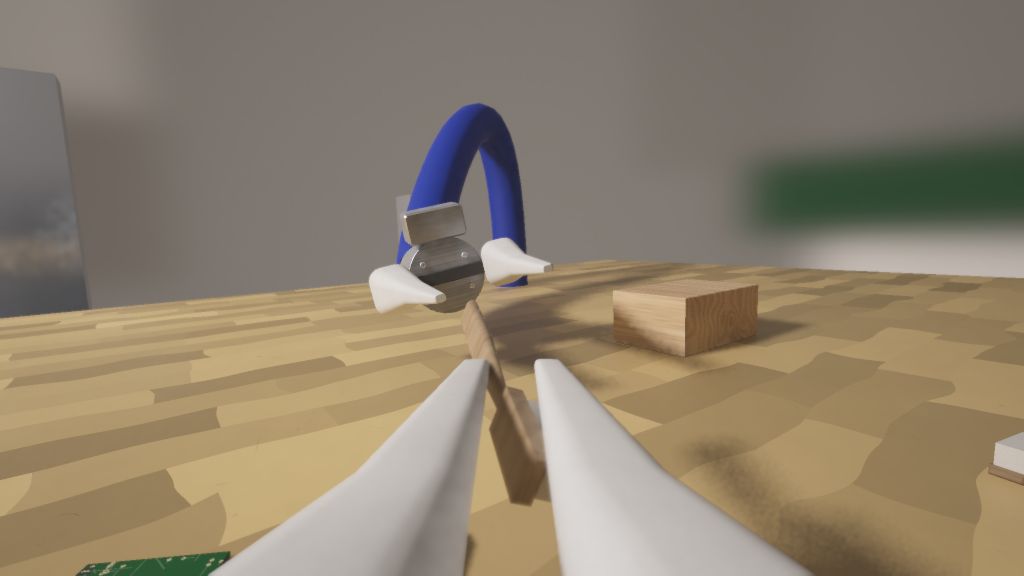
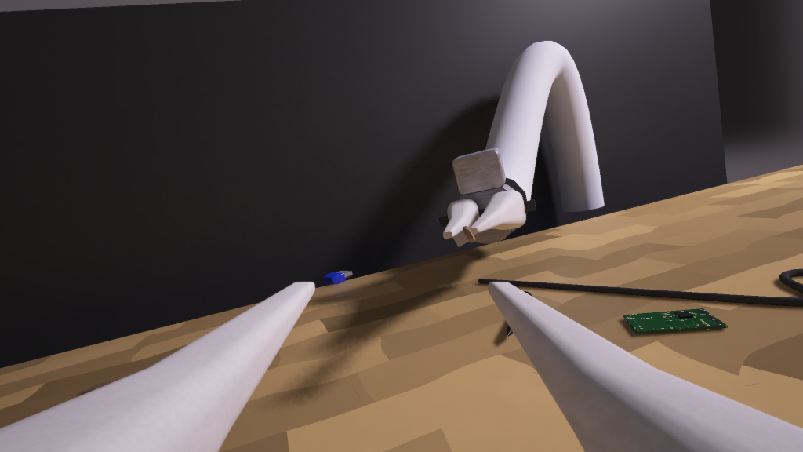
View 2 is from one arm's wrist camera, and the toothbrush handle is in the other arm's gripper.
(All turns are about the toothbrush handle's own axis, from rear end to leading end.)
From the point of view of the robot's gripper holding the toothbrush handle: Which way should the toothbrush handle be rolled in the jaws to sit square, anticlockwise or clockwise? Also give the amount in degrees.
21 deg anticlockwise

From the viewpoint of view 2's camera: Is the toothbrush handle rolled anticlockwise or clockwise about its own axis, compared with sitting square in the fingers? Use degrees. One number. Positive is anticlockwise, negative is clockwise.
21

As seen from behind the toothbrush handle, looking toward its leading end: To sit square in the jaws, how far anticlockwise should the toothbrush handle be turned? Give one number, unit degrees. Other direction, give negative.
21
